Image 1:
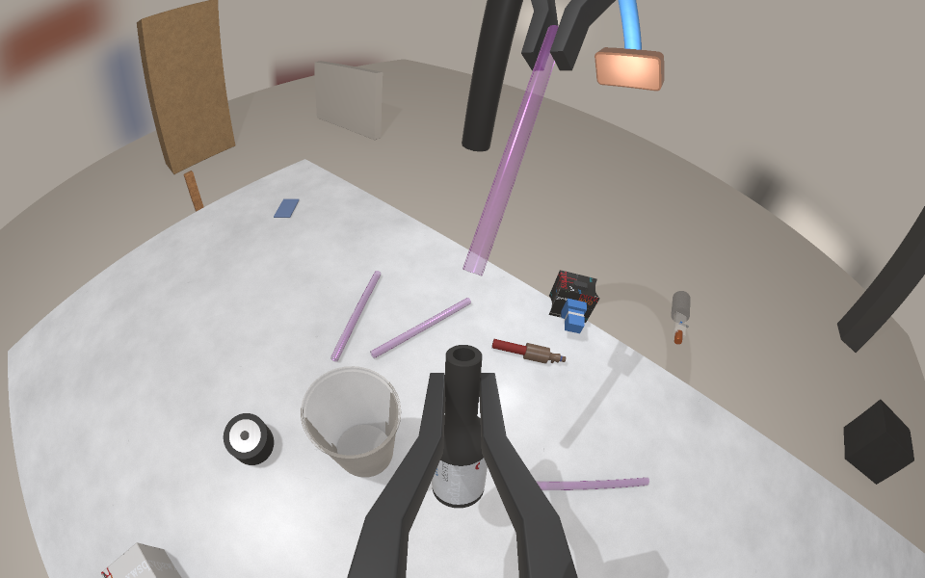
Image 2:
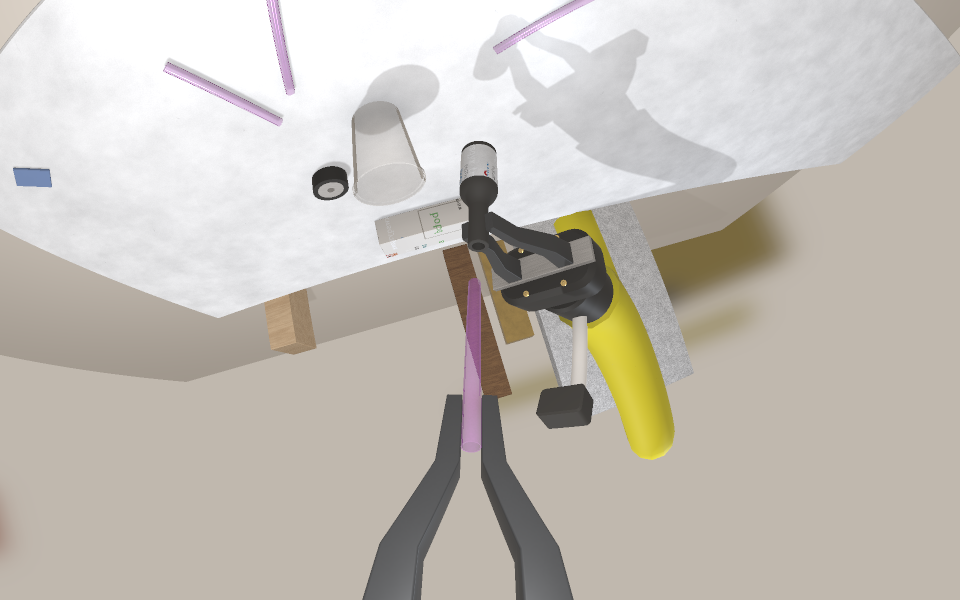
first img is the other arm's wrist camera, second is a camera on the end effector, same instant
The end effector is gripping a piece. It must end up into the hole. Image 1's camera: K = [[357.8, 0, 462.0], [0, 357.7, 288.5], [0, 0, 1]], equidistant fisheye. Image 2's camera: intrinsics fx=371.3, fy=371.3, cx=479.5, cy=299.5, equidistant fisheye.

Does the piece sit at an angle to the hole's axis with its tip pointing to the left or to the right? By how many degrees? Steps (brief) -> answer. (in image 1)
Tip at [472, 272]
50 mm back along its center line: [518, 139]
If it were straight, that would be at [479, 116]
The difference has a component of 44.6 px to the right
At about 3.09 px/mm, that's 44.6 / 3.09 = 14.4 mm
Its back end leans asin(14.4 / 50) = 17° that way, so its tip points to the left
Answer: 17° left
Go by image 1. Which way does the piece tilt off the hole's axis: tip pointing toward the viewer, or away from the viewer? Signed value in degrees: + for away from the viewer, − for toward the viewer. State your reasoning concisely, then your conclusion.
If it were straight, the piece would be seen about 67° from end-on
It's seen about 93° from end-on
Its back end leans 93 - 67 = 26° away from the viewer, so its tip points toward the viewer
Answer: -26
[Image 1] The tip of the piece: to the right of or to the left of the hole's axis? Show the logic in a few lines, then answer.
Tip at [472, 272], hole at [463, 354]
Gap along the axis ≈ 29.1 mm
Pushed straight in, it lands at [468, 345]
Its miss has a component of 4.5 px to the right
Scale that way ≈ 2.77 px/mm
Offset = 4.5 / 2.77 = 1.6 mm
Answer: right
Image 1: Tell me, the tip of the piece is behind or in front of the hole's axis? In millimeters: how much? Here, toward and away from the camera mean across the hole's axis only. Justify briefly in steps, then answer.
Image 1: tip at [472, 272], hole at [463, 354]
Image 2: tip at [474, 283], hole at [478, 246]
Let g be the gap along the axis, d the offset away from image 1's camera, and s the offset to the right in image 1
s ≈ 1.6 mm
In image 1 it looks 26.9 mm out along the axis: 0.81 g + 0.59 d = 26.9
In image 2 it looks 20.7 mm out along the axis: 0.82 g - 0.47 d - 0.33 s = 20.7
Solving: g = 29.1 mm, d = 5.6 mm
Answer: 5.6 mm behind
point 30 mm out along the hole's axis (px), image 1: [467, 276]
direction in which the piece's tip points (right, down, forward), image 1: [-0.33, 0.94, 0.01]
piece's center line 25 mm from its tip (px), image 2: [474, 308]
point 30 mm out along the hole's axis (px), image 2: [478, 289]
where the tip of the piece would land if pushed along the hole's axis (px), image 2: [475, 241]
